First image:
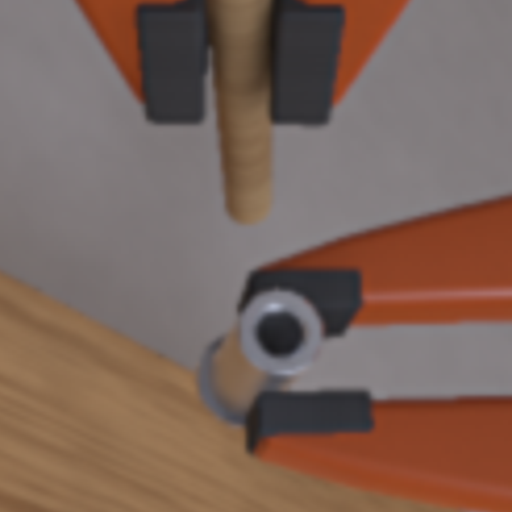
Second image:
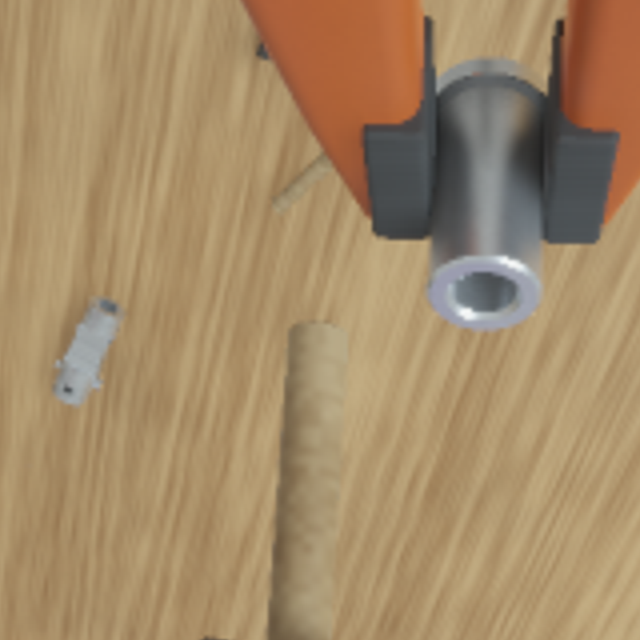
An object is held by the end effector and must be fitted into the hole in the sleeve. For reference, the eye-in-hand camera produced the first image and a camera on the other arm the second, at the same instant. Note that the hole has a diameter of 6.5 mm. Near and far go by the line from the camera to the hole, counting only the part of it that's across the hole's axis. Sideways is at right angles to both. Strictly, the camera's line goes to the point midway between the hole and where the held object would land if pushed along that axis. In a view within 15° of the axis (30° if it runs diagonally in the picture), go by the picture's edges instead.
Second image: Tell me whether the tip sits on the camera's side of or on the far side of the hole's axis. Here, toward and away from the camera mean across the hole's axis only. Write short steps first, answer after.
The second image: tip at (318, 332), hole at (483, 297)
The first image: tip at (248, 204), hole at (281, 331)
Let g be the gap along the axis, d the offset away from the second image's camera, and s the offset to the right in the second image
s ≈ -16.4 mm
In the second image it looks 4.0 mm out along the axis: 0.78 g + 0.62 d + 0.06 s = 4.0
In the first image it looks -13.6 mm across the axis (right is positive): -0.83 d + 0.56 s = -13.6
Solving: g = 2.2 mm, d = 5.3 mm
Answer: Far side
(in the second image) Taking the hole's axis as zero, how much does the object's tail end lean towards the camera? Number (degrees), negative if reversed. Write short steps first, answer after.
If it were straight, the object would be seen about 54° from end-on
It's seen about 67° from end-on
Its tail end leans 67 - 54 = 13° away from the camera, so its tip points towards the camera
Answer: -13
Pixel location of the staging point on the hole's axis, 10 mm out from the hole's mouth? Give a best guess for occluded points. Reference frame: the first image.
(300, 306)
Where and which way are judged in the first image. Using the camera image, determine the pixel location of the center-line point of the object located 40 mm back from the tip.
(240, 39)
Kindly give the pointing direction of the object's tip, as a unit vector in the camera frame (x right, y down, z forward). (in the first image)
[0.08, 0.19, 0.98]
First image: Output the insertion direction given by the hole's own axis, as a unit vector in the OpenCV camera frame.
[-0.15, 0.21, 0.97]
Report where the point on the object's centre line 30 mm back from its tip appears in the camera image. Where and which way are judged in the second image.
(299, 622)
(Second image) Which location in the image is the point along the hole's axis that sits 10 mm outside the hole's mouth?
(480, 380)
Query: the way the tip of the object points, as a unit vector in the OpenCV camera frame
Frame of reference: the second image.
[0.04, -0.97, 0.24]
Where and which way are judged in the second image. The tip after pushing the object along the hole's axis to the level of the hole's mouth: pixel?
(320, 315)
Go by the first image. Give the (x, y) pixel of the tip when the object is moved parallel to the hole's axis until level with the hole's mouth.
(245, 210)
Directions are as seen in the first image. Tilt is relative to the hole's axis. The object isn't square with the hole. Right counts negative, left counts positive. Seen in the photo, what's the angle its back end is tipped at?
11°
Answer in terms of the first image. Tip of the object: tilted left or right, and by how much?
Right by 11°
